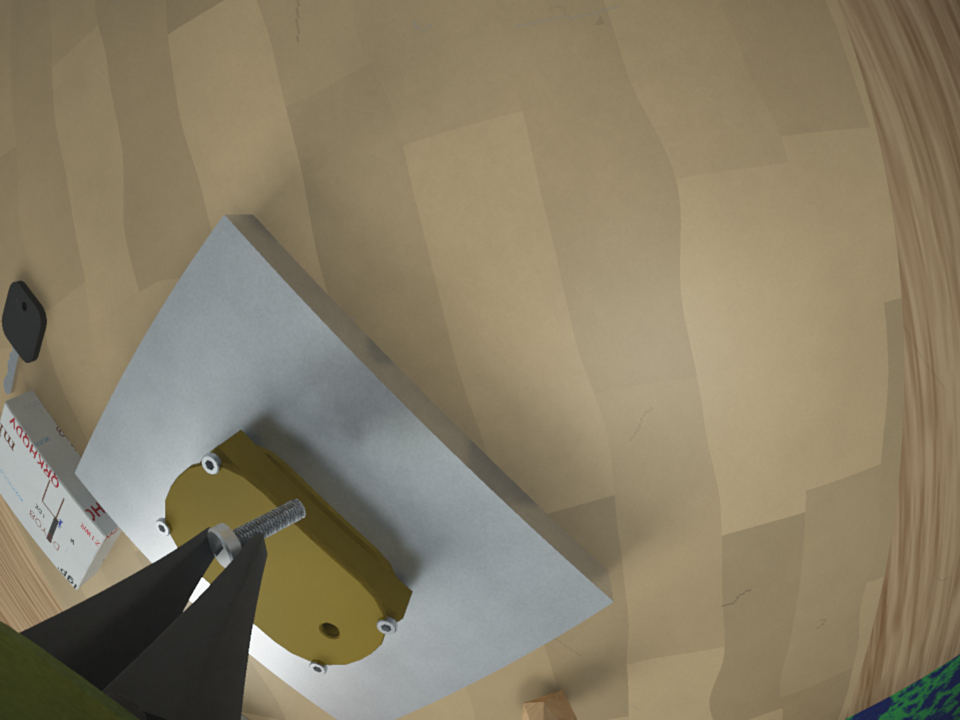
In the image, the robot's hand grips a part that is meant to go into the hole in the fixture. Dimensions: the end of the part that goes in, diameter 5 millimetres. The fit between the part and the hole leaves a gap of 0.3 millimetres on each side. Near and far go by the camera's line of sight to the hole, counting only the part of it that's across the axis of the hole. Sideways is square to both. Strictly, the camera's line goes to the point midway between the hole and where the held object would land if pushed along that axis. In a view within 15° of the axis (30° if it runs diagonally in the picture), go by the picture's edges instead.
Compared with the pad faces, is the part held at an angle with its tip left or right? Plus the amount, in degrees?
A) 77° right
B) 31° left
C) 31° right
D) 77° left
C
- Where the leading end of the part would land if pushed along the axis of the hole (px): (307, 497)
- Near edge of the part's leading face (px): (301, 501)
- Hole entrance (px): (329, 630)
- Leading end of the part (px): (299, 508)
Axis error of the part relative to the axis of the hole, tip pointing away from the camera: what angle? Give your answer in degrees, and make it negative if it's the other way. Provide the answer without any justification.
-14
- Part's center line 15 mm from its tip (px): (247, 535)
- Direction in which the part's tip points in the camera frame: [0.52, -0.21, 0.83]
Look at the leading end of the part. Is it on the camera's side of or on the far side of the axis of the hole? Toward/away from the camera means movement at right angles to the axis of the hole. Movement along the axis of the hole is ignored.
Camera's side
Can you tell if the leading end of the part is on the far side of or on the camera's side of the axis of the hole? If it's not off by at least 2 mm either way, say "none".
Camera's side
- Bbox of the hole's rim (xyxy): [320, 623, 339, 638]
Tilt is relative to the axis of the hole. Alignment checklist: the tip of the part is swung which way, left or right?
right
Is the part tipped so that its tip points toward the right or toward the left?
Its tip points toward the right.
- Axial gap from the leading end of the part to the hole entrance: 5.2 mm
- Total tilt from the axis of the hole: 25°
